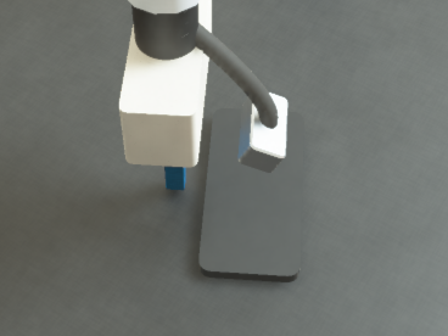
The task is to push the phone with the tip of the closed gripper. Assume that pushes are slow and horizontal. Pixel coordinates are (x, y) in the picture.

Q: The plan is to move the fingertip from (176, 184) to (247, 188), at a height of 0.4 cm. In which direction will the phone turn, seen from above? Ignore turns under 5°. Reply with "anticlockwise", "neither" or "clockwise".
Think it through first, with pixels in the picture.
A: In the picture, it goes mostly right.
The center of mass is at (253, 190).
The push's line passes through the center of mass.
Pushing right, through the center of mass, slides it with almost no turn.
Answer: neither
